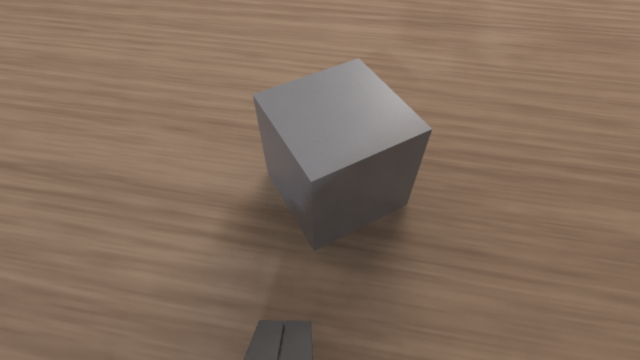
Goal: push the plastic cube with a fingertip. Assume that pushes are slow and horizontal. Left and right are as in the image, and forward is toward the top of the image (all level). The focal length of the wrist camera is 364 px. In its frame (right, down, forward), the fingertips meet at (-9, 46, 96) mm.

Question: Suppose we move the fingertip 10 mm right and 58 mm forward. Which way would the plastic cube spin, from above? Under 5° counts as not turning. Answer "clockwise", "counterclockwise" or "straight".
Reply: clockwise
